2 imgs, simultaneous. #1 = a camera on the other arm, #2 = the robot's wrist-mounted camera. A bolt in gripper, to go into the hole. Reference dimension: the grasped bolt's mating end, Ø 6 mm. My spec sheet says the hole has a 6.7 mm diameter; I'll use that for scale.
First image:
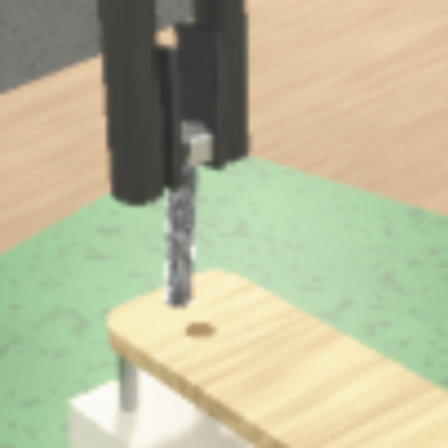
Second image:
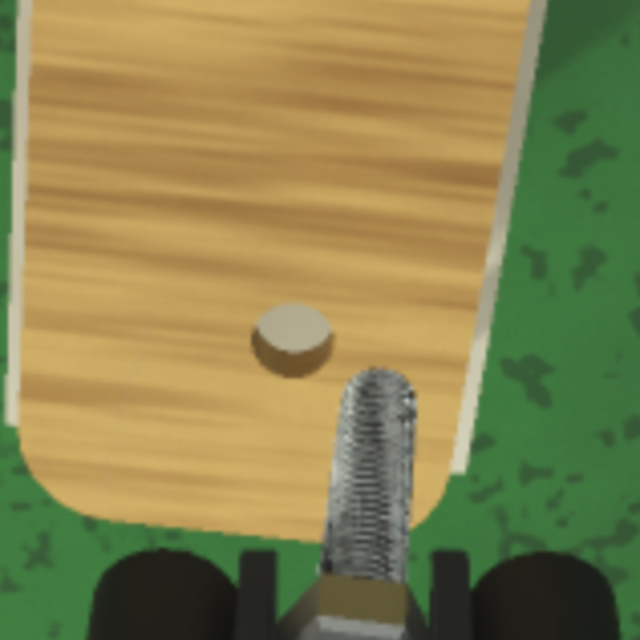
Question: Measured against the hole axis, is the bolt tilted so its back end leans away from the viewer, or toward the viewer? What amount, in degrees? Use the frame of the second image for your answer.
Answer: 1.6° away

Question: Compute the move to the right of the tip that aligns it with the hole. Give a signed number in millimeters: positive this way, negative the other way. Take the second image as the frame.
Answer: -7

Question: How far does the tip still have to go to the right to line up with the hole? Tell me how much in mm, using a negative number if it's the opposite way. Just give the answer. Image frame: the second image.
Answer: -7

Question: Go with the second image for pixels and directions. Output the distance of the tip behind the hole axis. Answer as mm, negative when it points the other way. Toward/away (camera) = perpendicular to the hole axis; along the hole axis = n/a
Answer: 0

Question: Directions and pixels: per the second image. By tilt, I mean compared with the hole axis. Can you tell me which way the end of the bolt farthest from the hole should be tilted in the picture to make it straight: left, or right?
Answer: Right

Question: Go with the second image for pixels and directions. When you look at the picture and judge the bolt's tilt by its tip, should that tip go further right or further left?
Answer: The tip should go further left.
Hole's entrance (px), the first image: (200, 330)
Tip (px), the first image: (177, 302)
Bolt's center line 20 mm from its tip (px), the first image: (181, 212)
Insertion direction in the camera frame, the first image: [0.06, 0.84, 0.55]
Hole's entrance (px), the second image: (292, 341)
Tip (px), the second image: (379, 400)
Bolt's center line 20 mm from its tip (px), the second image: (365, 539)
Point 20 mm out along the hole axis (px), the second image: (284, 460)
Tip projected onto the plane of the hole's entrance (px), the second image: (378, 345)
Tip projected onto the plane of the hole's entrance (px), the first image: (176, 342)

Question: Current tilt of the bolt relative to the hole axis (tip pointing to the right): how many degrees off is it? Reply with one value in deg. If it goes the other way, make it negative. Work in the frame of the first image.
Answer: -0.8

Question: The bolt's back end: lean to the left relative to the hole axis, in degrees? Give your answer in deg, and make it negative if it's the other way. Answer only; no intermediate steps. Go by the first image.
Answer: -0.8
